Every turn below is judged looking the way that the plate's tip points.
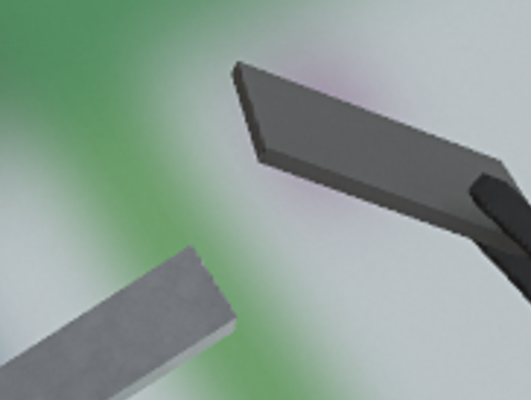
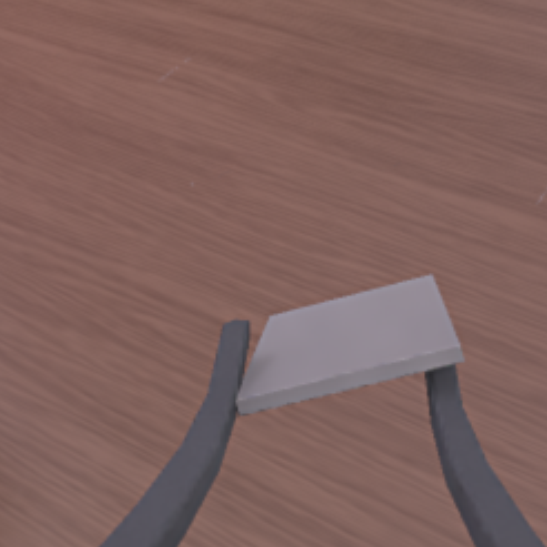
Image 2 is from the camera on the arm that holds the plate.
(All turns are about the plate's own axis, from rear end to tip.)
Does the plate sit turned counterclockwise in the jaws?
yes
